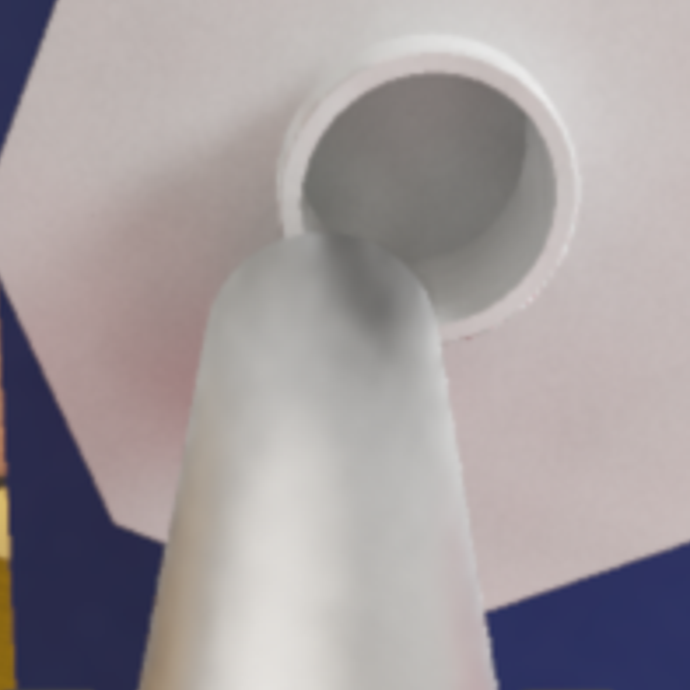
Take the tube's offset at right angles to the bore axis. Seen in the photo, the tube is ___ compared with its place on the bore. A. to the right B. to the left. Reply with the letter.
B
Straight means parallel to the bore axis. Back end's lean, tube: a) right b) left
b
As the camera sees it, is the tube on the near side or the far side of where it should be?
the far side
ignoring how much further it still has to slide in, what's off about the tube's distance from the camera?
it's too far
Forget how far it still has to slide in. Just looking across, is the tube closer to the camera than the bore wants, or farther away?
farther away
